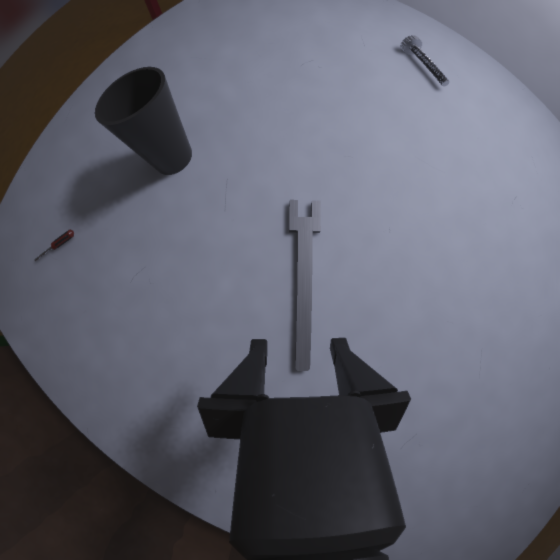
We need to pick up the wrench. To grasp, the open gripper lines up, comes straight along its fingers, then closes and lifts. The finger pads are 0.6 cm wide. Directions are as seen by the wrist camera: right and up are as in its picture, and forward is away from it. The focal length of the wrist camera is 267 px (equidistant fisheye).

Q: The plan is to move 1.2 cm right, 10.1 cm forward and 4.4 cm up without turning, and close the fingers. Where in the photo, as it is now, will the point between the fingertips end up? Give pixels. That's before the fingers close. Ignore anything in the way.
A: [304, 272]

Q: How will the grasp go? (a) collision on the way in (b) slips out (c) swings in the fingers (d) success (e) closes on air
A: d
